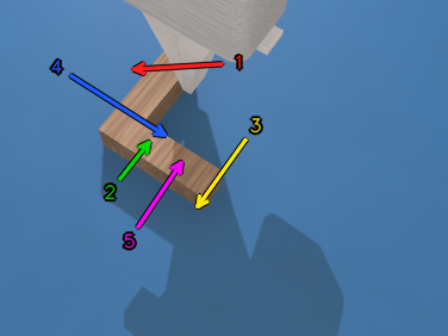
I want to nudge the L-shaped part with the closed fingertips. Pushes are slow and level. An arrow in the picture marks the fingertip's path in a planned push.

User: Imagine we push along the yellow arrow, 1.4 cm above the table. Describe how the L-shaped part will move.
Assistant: It slides, and turns clockwise by about 30° (seen from above).
